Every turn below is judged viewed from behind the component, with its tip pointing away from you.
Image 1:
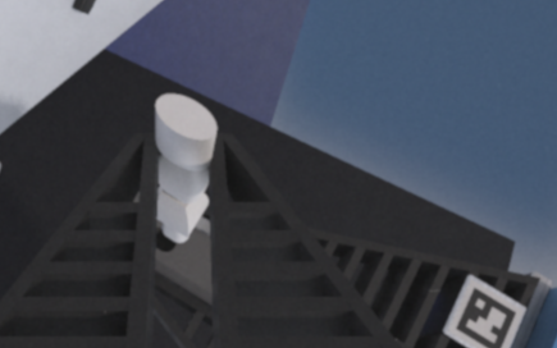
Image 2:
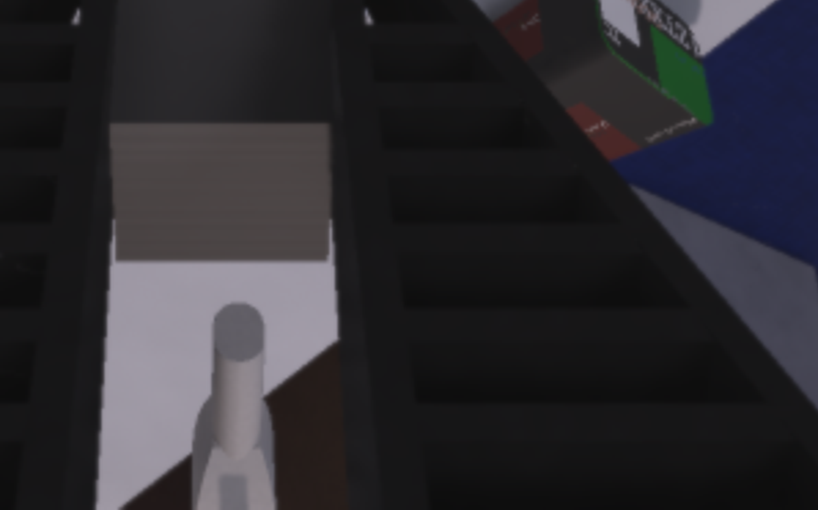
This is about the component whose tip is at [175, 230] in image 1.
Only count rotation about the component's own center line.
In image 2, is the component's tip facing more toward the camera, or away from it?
toward

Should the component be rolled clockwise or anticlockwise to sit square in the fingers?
anticlockwise
